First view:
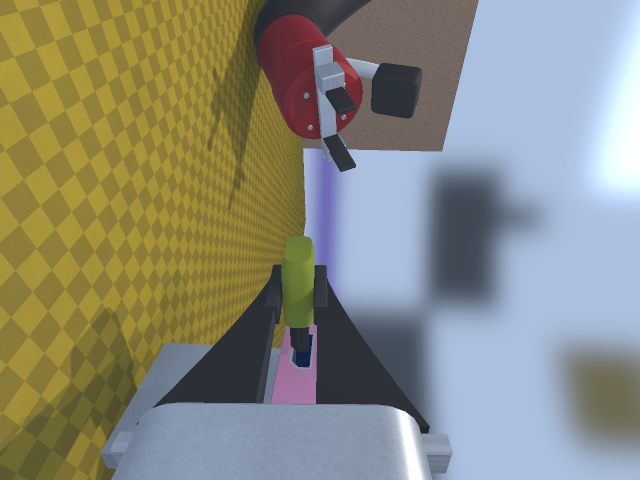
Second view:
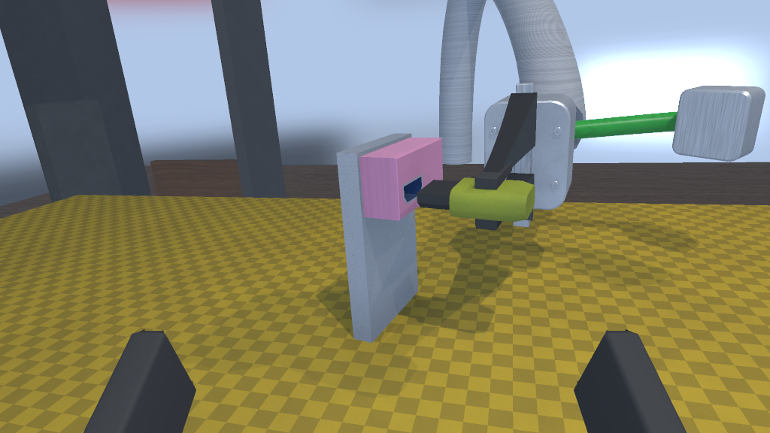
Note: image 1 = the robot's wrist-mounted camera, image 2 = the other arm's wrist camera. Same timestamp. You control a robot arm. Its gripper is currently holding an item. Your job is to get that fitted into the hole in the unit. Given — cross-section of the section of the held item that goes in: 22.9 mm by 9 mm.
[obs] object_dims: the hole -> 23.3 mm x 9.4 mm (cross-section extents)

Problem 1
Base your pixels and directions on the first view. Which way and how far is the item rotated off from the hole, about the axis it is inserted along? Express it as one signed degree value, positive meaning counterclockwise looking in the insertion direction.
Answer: +3.0°

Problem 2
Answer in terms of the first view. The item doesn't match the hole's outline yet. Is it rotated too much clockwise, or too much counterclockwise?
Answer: It's rotated too much counterclockwise.

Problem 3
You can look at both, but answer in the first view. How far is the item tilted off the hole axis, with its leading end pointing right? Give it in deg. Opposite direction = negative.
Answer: 0.0

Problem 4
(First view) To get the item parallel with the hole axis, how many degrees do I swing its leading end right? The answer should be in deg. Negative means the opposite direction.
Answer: 0.0

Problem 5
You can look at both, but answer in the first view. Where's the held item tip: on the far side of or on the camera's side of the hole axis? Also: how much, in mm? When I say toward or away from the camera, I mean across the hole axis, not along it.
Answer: Far side, 2.4 mm

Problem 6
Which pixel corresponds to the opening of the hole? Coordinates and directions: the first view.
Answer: (302, 349)

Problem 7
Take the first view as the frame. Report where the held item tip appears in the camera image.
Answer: (300, 335)

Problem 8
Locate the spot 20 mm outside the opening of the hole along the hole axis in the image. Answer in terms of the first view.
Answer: (301, 320)

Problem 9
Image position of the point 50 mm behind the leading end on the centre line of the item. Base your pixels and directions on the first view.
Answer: (298, 253)

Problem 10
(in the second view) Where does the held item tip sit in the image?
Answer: (425, 194)

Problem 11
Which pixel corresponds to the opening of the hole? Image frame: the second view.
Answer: (413, 189)

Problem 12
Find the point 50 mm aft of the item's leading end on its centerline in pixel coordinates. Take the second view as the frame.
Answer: (523, 201)

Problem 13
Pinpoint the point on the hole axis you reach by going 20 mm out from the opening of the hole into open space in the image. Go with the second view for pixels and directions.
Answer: (448, 192)

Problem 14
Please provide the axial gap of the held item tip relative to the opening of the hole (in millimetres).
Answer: 8.0 mm

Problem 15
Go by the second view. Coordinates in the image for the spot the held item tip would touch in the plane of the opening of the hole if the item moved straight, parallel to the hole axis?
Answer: (411, 193)

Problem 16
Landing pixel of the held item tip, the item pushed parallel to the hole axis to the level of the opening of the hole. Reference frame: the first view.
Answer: (300, 346)
